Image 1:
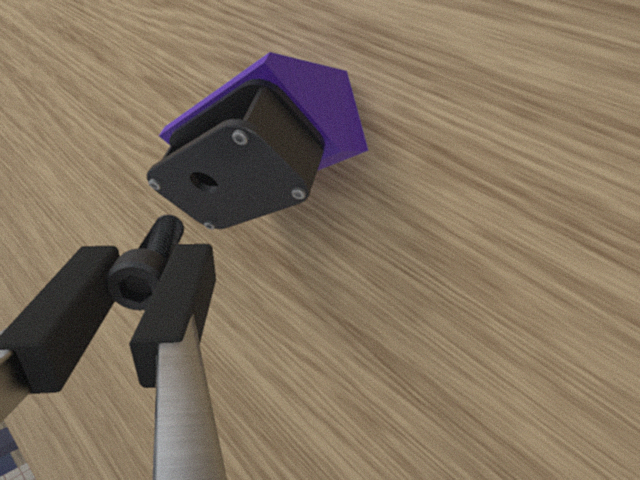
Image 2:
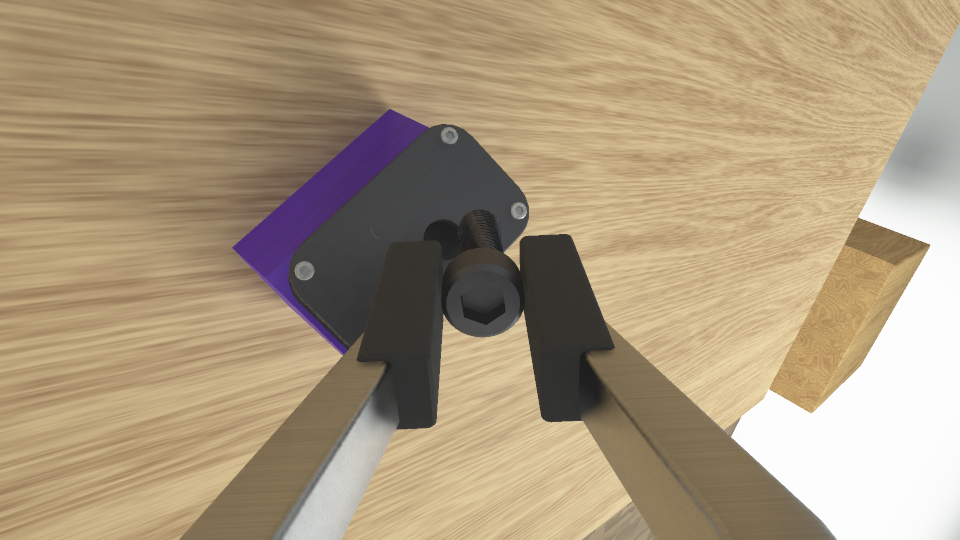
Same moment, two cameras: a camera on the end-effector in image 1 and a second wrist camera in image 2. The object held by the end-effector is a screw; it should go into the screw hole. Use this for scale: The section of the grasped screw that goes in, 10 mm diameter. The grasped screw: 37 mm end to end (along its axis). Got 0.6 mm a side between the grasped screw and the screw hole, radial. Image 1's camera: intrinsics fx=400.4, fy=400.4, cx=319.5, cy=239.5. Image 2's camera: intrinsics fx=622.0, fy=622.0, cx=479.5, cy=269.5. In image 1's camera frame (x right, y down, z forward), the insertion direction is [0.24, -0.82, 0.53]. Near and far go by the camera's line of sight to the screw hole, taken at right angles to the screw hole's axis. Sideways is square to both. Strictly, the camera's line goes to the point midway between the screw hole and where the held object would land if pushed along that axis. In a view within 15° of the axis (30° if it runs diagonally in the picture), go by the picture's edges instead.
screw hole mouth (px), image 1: [204, 182]
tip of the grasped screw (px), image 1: [170, 226]
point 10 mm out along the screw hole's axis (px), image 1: [193, 203]
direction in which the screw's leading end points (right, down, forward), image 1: [-0.09, -0.46, 0.88]
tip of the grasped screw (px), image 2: [479, 228]
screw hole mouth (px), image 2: [443, 239]
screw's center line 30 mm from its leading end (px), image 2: [482, 286]
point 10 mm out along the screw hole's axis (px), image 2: [453, 234]
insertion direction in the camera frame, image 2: [-0.29, 0.09, 0.95]
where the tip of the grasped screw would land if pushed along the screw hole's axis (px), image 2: [456, 240]
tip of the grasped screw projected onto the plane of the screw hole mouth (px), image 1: [195, 180]

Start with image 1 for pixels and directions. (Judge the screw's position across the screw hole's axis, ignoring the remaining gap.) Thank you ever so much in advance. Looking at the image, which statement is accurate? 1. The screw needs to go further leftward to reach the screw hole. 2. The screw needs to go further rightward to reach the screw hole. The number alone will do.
2

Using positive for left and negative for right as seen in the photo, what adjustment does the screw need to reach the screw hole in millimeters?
-3.1 mm

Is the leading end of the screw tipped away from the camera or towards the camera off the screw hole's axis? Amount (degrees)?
away, 34.7°

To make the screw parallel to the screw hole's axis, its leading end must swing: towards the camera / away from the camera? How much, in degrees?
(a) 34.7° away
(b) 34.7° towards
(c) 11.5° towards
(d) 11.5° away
b
